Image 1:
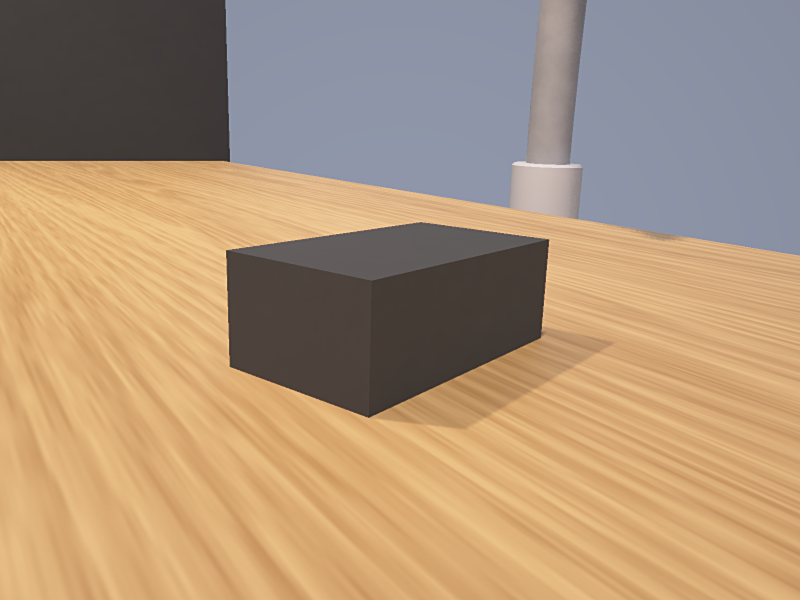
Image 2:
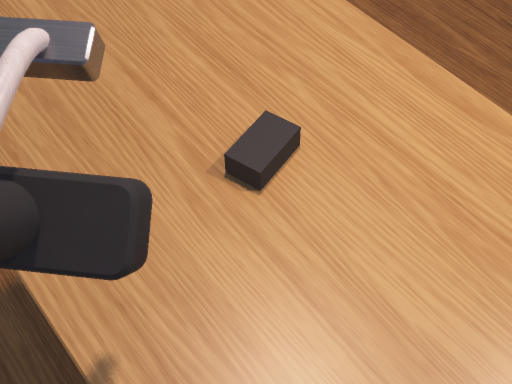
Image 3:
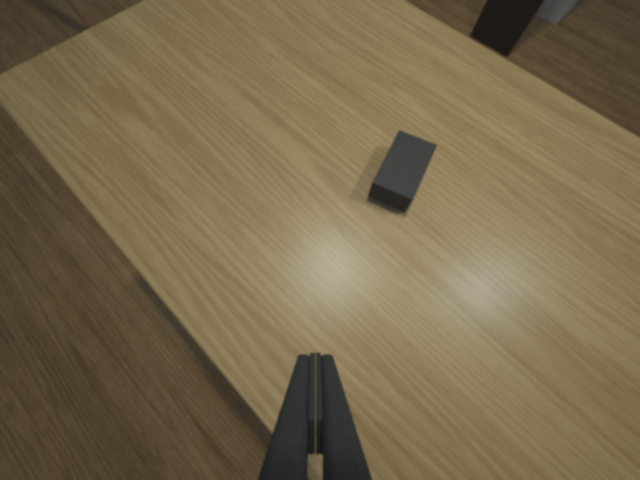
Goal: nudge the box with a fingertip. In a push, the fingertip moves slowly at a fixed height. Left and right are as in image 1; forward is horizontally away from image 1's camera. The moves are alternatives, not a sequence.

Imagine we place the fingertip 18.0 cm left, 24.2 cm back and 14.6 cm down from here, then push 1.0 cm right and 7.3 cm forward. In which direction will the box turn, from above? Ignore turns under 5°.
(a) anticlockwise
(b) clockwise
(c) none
b

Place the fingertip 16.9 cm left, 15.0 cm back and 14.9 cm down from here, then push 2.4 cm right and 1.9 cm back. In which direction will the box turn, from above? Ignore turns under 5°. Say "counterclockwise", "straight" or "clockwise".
straight

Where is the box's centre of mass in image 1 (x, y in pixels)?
(400, 298)

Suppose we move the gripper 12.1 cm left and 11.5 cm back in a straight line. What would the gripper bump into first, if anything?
Nothing

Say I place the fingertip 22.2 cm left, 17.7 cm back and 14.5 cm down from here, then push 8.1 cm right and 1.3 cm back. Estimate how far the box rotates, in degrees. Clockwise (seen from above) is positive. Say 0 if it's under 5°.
-21

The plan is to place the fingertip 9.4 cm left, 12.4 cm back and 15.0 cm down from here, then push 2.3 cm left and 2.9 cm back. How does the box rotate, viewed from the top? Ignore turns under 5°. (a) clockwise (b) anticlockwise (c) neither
c

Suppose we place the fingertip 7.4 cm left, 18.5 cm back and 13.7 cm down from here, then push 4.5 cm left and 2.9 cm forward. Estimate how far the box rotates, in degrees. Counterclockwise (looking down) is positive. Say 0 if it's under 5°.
34

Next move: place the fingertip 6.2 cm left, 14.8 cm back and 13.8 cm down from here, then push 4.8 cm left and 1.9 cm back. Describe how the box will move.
It slides along with almost no turn.

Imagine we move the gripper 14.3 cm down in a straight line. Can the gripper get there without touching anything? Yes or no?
Yes

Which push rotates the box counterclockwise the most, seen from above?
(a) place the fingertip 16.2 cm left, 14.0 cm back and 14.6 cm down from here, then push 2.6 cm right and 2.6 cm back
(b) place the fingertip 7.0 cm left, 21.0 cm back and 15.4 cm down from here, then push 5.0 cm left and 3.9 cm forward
(b)

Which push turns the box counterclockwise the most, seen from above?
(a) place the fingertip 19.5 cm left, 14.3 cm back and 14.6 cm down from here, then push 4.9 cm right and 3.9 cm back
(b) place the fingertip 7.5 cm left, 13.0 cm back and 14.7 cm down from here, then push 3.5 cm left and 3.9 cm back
(a)
